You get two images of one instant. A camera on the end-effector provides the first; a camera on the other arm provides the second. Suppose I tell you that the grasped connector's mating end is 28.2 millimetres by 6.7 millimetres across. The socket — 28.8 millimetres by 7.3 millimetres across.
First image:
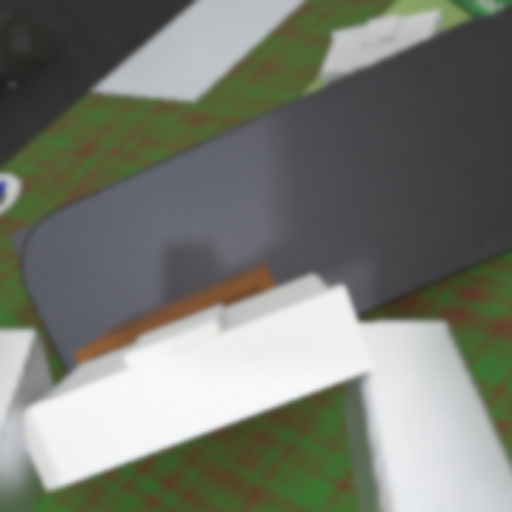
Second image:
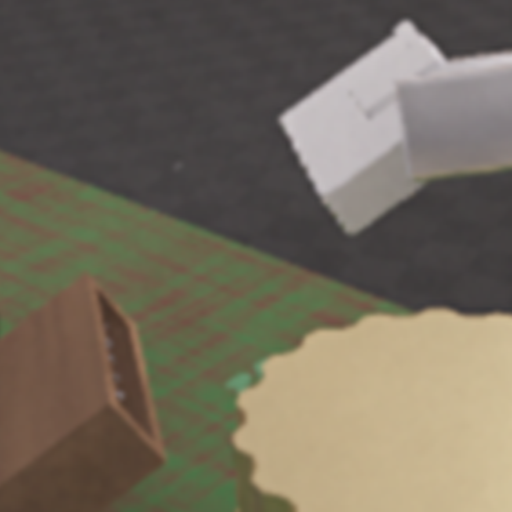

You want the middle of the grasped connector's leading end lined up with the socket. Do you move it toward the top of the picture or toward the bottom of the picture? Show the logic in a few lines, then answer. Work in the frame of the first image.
Leading end at (206, 347), socket at (184, 343)
Gap along the axis ≈ 32.8 mm
Pushed straight in, it lands at (219, 317)
Its miss has a component of 26.4 px toward the top of the picture
Scale that way ≈ 6.55 px/mm
Offset = 26.4 / 6.55 = 4.0 mm
Final answer: Down
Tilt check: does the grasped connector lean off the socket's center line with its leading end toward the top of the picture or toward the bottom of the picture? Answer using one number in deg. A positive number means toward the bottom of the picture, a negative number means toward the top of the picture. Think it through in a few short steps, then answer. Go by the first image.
Leading end at (206, 347)
20 mm back along its center line: (192, 387)
If it were straight, that would be at (192, 380)
The difference has a component of 6.5 px toward the bottom of the picture
At about 11.49 px/mm, that's 6.5 / 11.49 = 0.6 mm
Its rear end leans asin(0.6 / 20) = 2° that way, so its leading end points toward the top of the picture
Final answer: -2
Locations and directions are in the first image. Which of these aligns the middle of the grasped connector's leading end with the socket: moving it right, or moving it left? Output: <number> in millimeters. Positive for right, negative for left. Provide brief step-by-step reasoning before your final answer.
Leading end at (206, 347), socket at (184, 343)
Gap along the axis ≈ 32.8 mm
Pushed straight in, it lands at (219, 317)
Its miss has a component of 35.8 px right
Scale that way ≈ 6.57 px/mm
Offset = 35.8 / 6.57 = 5.4 mm
Final answer: -5.4
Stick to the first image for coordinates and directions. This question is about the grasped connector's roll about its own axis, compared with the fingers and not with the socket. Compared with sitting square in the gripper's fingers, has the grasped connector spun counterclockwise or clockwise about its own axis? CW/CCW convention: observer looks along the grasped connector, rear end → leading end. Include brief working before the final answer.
Across its leading end, its midline runs from (90, 392) to (326, 301)
Square in the fingers, that would run from (79, 350) to (334, 345)
So it's rolled about 20° counterclockwise
Final answer: Counterclockwise
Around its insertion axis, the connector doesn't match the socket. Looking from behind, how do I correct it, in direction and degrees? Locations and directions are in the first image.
Counter-clockwise by 2°
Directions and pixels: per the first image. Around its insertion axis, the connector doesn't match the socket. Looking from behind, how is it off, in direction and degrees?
Clockwise by 2°
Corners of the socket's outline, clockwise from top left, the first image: (89, 359), (261, 283), (280, 327), (109, 401)
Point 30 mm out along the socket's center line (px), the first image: (161, 379)
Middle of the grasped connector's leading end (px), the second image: (312, 173)
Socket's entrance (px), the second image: (123, 360)
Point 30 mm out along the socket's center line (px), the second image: (314, 216)
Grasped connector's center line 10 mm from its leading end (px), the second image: (376, 128)
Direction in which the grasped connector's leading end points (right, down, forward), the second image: [-0.81, 0.59, 0.05]
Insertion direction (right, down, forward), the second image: [-0.79, 0.61, 0.05]
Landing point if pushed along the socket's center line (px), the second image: (111, 326)
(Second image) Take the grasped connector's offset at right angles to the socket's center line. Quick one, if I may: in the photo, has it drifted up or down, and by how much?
Up, 4.4 mm
